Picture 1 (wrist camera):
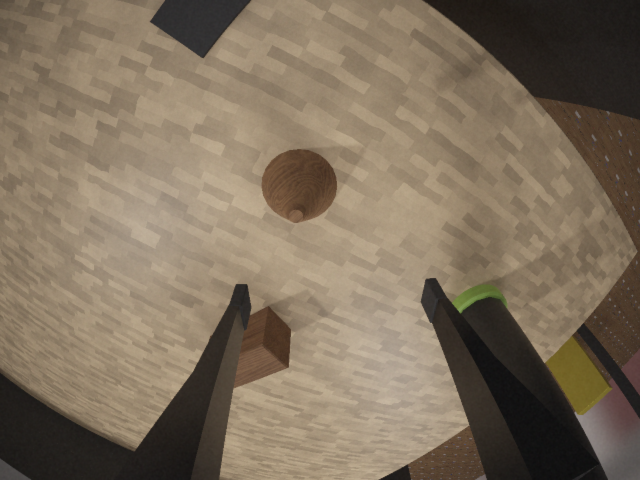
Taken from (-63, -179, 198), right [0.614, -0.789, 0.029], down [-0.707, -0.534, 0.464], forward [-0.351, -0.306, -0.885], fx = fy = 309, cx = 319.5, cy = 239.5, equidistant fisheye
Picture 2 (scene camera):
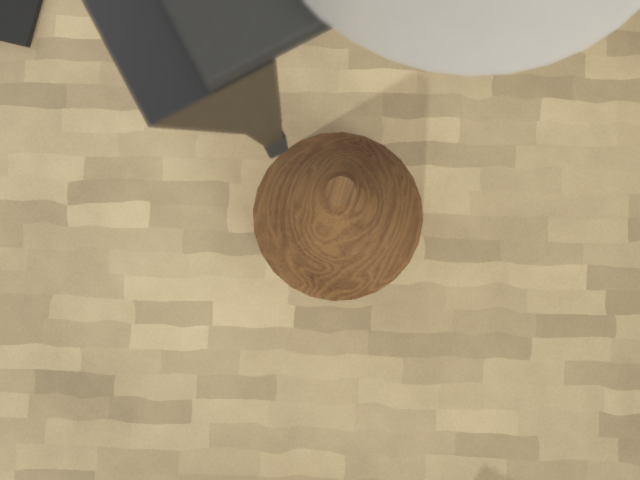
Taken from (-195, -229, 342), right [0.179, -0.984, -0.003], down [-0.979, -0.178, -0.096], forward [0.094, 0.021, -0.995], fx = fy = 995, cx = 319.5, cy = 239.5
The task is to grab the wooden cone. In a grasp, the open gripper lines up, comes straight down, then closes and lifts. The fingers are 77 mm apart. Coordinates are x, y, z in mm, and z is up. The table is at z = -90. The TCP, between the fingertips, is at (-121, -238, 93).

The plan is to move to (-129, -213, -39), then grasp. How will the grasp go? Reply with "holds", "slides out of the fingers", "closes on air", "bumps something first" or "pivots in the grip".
slides out of the fingers
